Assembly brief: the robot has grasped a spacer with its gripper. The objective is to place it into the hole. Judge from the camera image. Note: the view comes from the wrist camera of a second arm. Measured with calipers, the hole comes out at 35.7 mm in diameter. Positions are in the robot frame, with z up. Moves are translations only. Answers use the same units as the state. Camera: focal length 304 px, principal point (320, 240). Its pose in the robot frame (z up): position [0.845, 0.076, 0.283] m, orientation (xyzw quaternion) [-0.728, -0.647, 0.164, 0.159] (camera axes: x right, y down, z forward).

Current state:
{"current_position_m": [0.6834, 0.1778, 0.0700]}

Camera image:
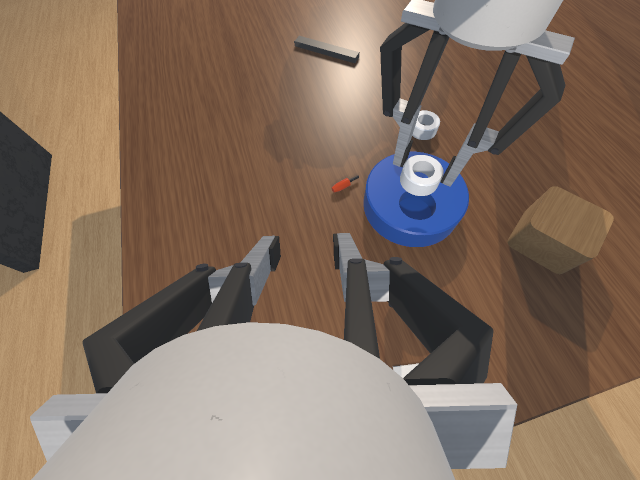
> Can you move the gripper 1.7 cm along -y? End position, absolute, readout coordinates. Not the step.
[0.6834, 0.1608, 0.0700]
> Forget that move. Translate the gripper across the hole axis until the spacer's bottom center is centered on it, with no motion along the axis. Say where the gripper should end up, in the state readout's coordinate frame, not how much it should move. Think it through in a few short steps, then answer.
Now at [0.6834, 0.1778, 0.0700]
Move by [0.0071, 0.0044, 0.0000]
x: 0.6834 + 0.0071 = 0.6905
y: 0.1778 + 0.0044 = 0.1822
z: 0.0700 + 0.0000 = 0.0700
Final answer: [0.6905, 0.1822, 0.0700]
